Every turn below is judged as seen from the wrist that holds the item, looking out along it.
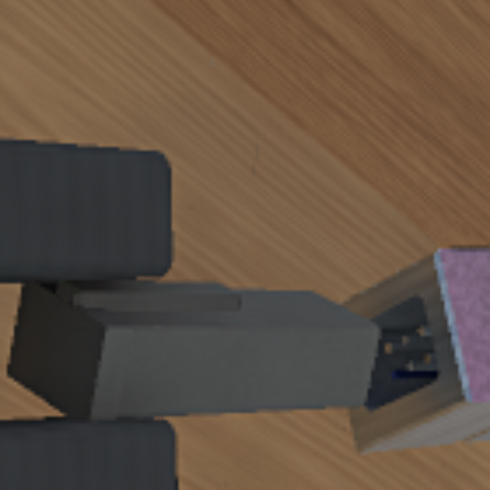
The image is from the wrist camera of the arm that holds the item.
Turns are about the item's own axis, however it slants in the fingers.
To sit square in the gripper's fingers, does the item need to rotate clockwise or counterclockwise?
counterclockwise
